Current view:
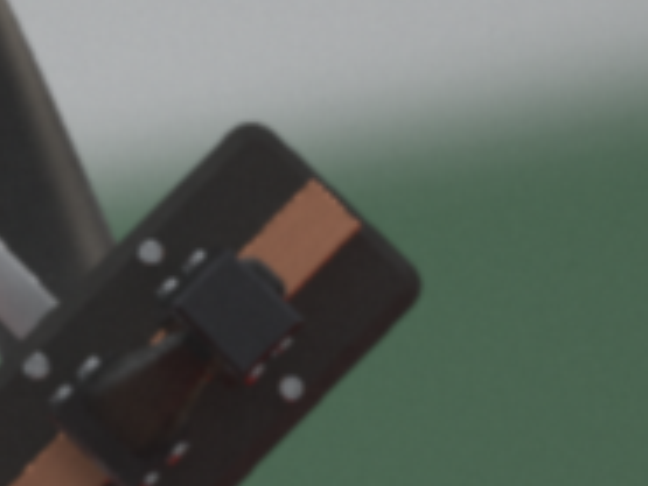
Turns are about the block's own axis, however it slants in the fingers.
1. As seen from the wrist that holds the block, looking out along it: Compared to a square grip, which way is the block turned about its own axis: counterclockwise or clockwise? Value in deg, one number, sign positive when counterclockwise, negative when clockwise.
1
